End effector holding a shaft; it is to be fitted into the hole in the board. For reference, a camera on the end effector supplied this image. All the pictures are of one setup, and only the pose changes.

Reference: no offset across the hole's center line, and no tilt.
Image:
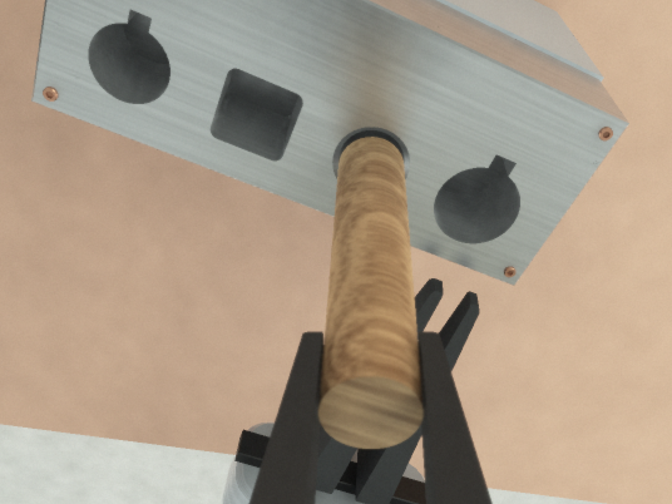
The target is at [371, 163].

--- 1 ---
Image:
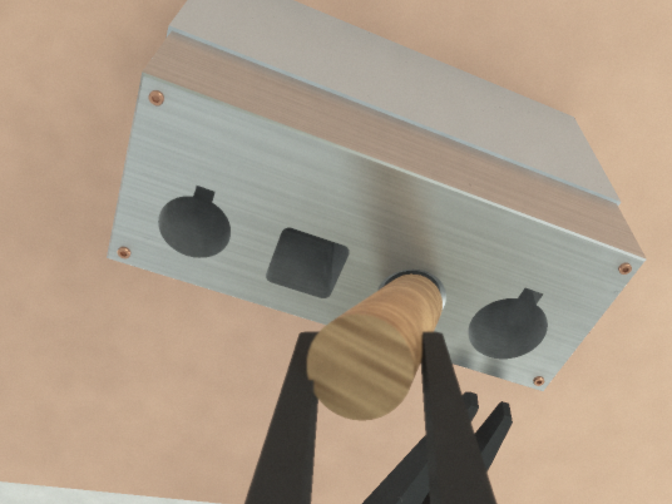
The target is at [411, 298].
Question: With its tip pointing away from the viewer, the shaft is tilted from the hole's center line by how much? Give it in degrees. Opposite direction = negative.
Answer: 32

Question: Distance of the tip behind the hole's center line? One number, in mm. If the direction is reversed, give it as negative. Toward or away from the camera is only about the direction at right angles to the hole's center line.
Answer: -2.9
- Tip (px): [412, 304]
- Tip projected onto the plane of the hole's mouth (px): [411, 291]
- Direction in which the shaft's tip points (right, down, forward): [0.15, -0.14, 0.98]

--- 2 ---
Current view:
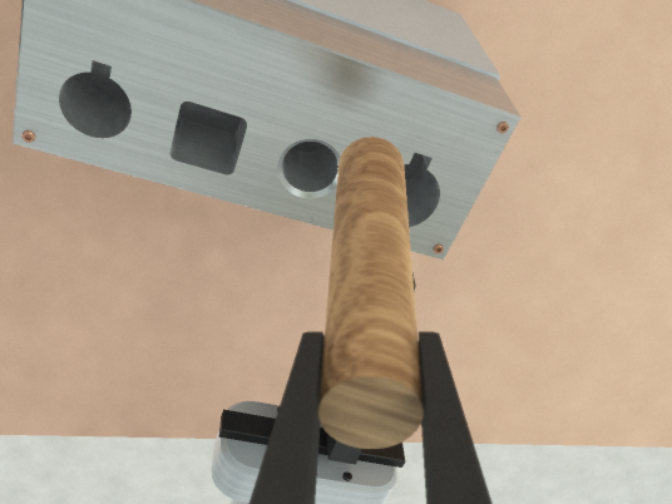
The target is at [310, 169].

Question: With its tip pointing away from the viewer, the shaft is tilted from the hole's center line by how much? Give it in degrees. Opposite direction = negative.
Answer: 2

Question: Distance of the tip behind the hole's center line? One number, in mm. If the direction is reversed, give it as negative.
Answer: -18.9
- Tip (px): [371, 167]
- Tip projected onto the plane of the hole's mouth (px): [359, 115]
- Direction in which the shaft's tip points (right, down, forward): [0.00, -0.63, 0.77]

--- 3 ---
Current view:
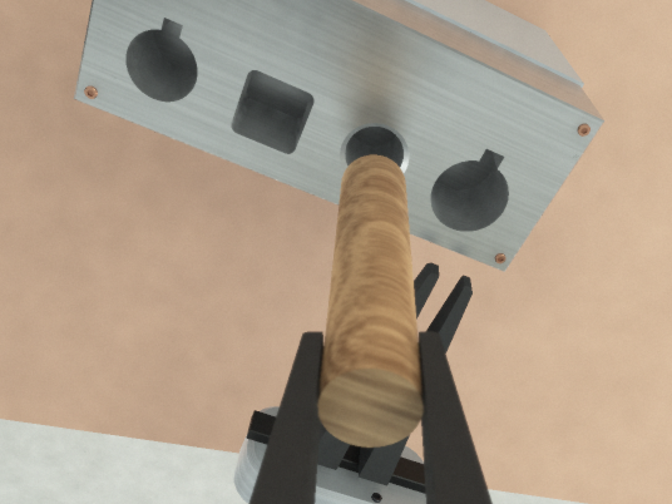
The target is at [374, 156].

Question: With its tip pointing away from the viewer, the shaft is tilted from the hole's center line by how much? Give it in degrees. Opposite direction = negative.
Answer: 2

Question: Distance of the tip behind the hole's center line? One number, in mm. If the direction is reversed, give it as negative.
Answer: -2.5
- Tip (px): [373, 185]
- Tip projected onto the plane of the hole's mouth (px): [374, 150]
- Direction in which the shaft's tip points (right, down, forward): [0.01, -0.58, 0.82]

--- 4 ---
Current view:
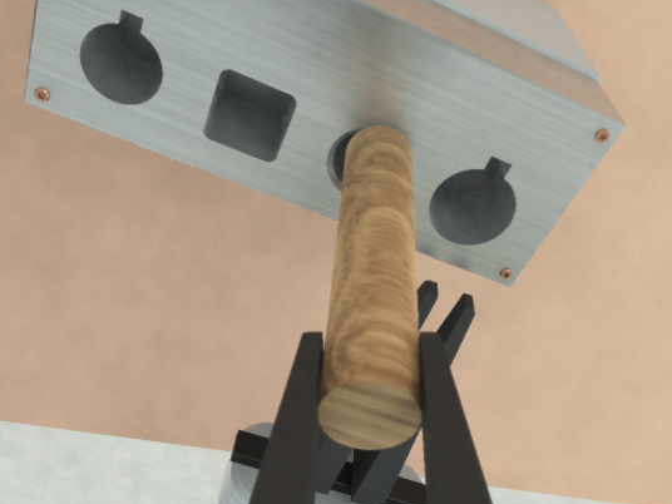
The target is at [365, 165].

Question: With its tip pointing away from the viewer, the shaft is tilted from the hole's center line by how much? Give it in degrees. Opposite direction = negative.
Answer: -2

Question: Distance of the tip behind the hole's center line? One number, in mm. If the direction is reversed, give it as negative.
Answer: -3.5
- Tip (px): [378, 156]
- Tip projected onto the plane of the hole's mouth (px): [378, 155]
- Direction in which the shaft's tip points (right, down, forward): [0.03, -0.67, 0.74]

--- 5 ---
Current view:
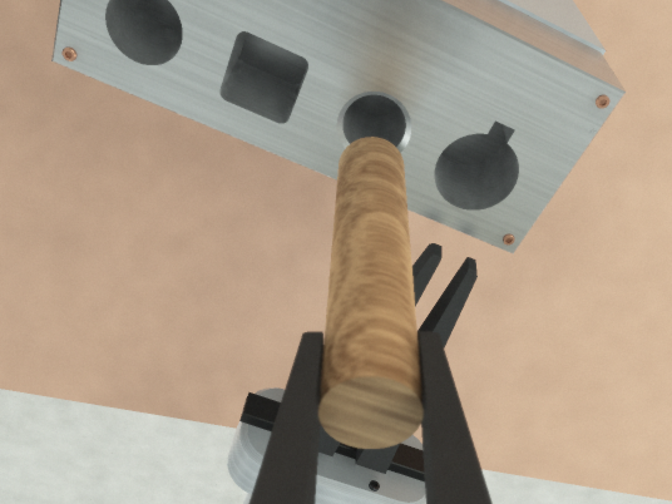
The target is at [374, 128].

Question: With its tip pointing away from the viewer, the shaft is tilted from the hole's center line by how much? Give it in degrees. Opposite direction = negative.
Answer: 0

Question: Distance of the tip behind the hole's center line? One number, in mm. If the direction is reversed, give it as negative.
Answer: 5.7
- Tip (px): [371, 167]
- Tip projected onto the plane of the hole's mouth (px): [373, 144]
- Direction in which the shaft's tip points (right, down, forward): [0.00, -0.63, 0.77]

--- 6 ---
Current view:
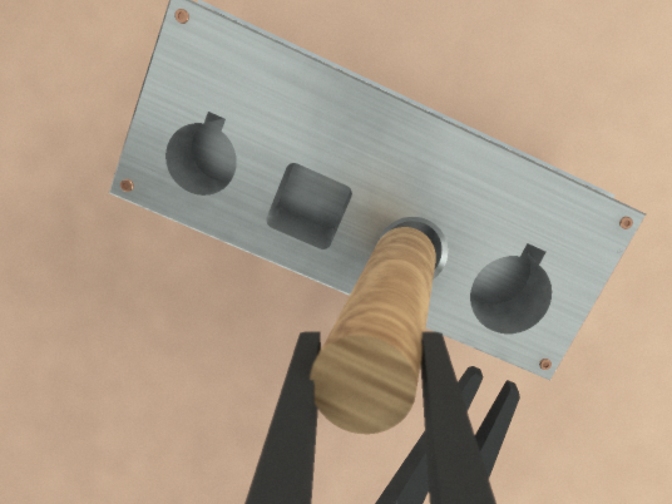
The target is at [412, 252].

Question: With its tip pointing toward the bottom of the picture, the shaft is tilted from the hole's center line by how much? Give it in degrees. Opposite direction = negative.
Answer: 0

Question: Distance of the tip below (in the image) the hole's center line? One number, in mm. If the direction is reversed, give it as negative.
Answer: 0.2
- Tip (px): [404, 257]
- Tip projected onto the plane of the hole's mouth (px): [403, 252]
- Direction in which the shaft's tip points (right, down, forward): [0.12, -0.33, 0.94]

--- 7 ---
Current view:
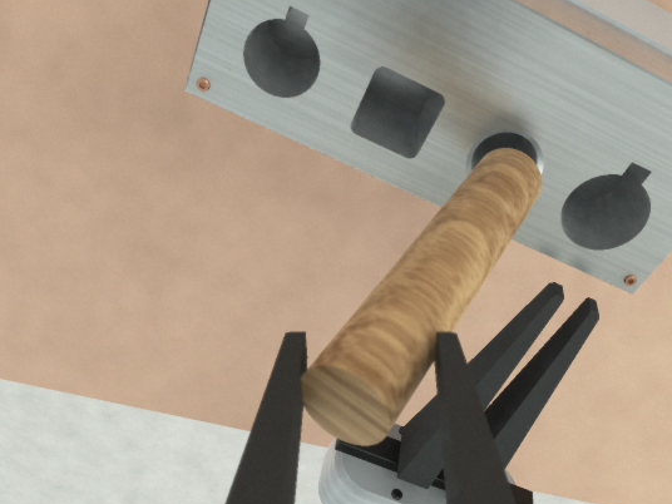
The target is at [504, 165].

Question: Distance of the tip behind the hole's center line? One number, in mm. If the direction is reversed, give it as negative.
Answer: -1.9
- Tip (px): [508, 180]
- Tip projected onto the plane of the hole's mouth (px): [505, 160]
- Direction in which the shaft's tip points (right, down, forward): [0.45, -0.57, 0.69]
